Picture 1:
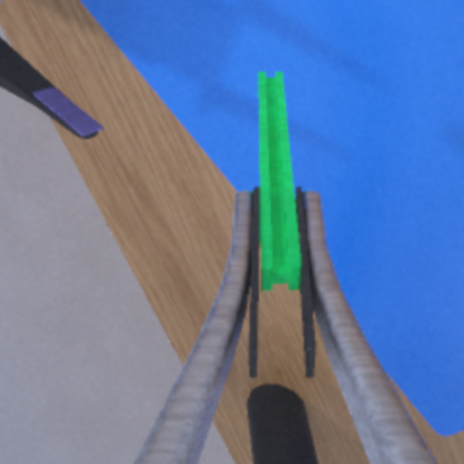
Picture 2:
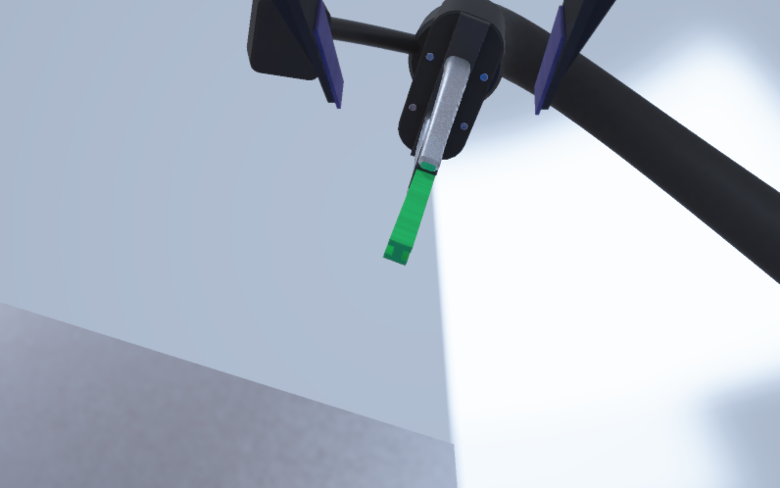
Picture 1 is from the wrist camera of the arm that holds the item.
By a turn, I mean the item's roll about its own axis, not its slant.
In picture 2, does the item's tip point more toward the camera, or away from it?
toward
